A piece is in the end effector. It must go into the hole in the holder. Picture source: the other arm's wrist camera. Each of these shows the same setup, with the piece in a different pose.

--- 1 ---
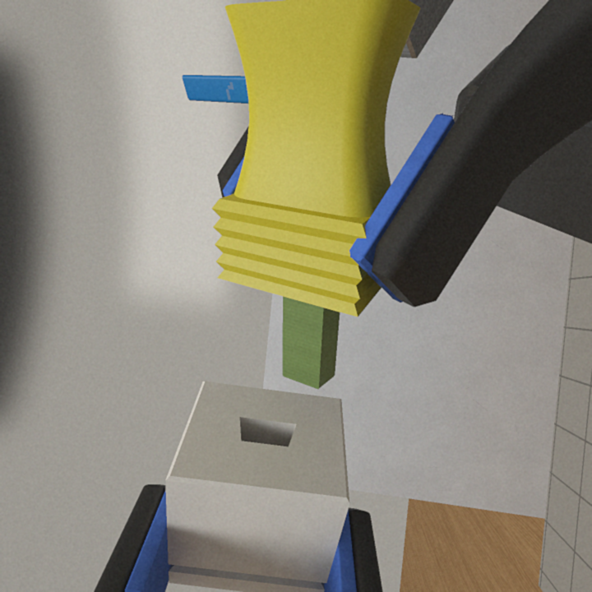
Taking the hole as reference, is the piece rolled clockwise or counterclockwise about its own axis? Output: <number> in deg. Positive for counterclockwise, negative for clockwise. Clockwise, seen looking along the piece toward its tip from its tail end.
-26
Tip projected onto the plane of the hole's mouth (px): (301, 401)
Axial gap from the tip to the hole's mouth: 0.49 cm

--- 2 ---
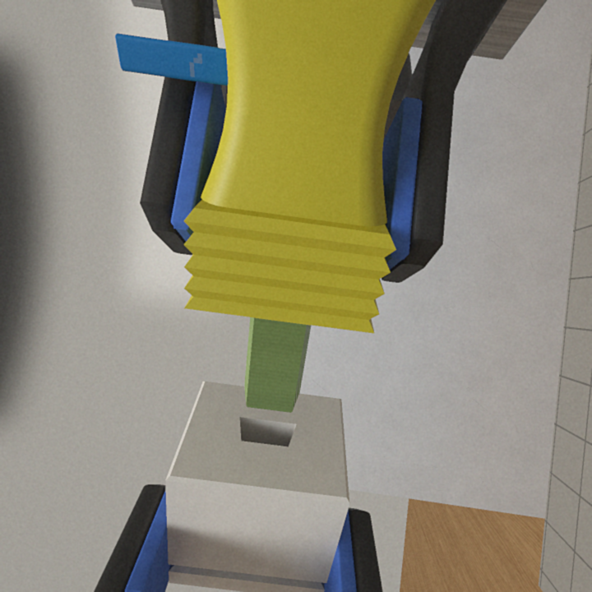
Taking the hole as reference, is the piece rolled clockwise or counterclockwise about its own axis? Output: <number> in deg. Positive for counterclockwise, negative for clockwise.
0
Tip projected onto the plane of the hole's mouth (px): (266, 431)
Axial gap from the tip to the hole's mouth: 0.57 cm

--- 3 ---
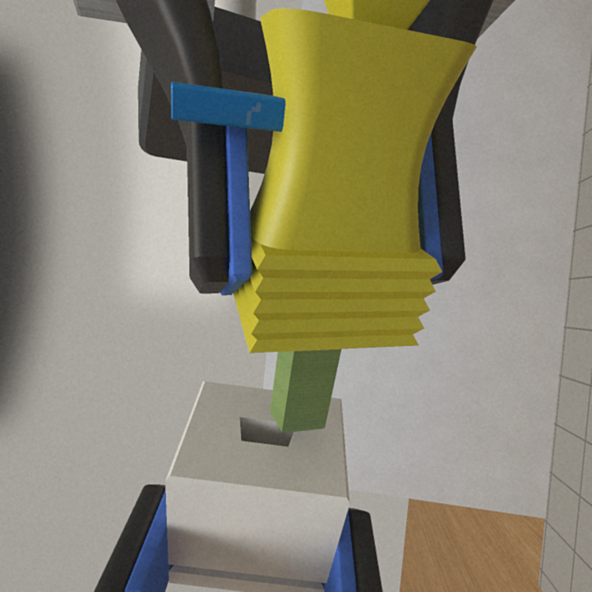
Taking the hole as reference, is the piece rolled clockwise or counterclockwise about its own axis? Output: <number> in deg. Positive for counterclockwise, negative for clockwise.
17
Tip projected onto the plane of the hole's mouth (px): (297, 435)
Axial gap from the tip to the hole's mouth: 0.26 cm

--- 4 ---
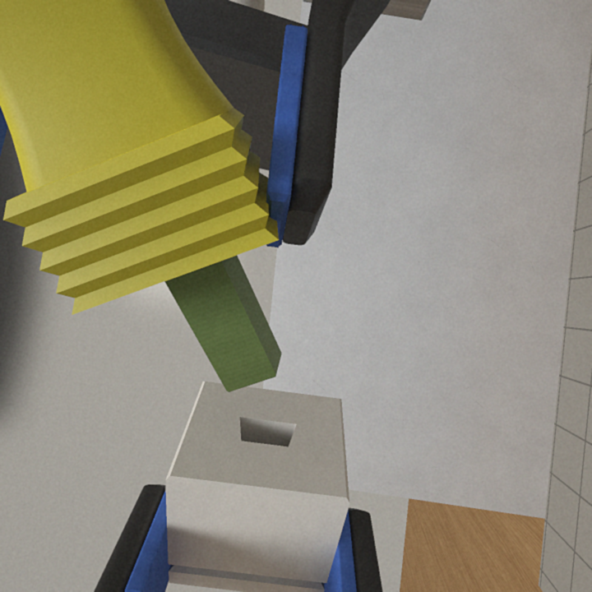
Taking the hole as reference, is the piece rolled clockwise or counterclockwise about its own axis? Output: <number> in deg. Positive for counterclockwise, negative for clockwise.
7
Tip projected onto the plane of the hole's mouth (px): (245, 450)
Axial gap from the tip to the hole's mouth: 1.24 cm

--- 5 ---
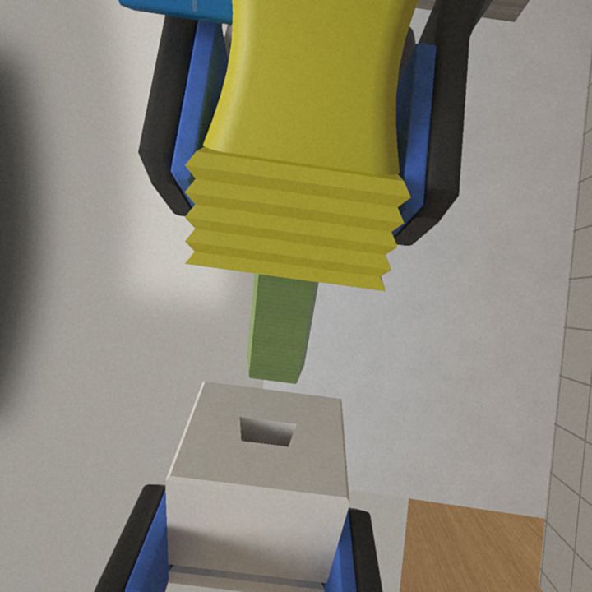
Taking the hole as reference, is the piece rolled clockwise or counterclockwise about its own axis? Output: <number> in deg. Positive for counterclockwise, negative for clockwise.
0
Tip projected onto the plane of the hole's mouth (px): (266, 431)
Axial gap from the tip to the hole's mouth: 1.03 cm

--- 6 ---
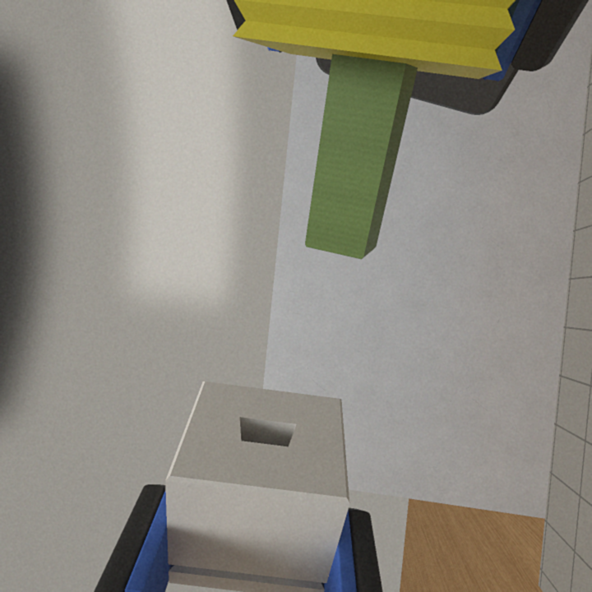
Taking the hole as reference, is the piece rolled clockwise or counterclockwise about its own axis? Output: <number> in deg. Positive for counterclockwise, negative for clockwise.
-14
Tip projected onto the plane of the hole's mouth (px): (300, 445)
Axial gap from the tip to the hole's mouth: 2.84 cm

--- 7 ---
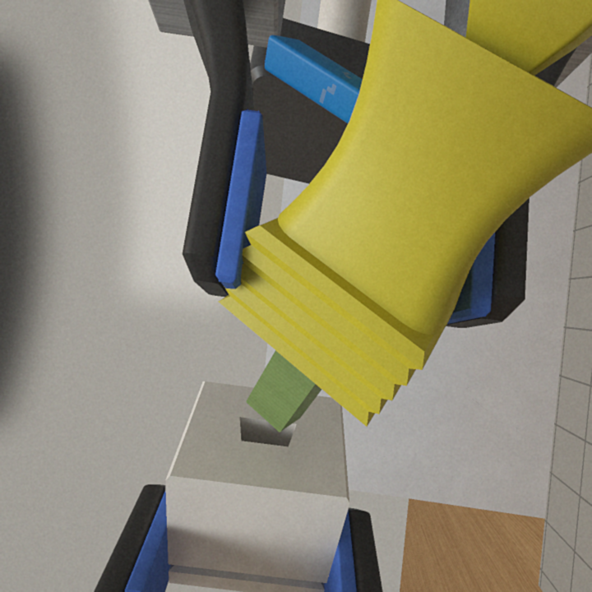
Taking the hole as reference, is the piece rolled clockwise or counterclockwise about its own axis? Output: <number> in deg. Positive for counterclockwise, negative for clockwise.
-28
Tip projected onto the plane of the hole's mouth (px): (267, 431)
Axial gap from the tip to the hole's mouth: 0.41 cm

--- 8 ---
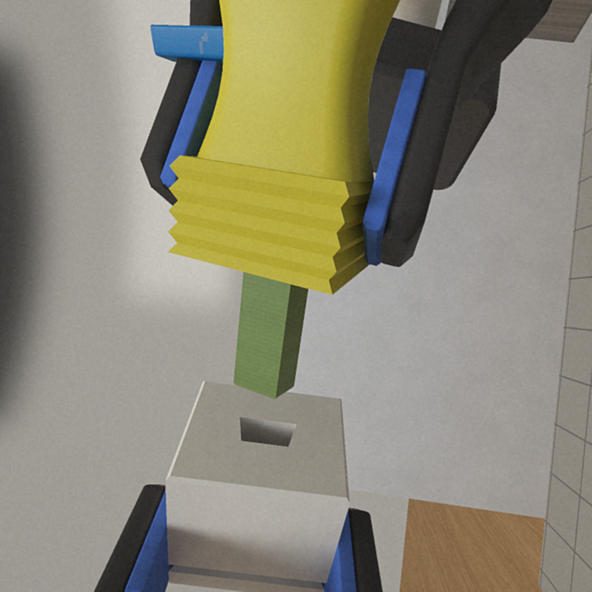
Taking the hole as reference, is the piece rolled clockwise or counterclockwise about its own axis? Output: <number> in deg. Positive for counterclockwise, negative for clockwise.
-22
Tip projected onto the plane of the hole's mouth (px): (255, 432)
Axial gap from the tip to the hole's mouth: 0.84 cm
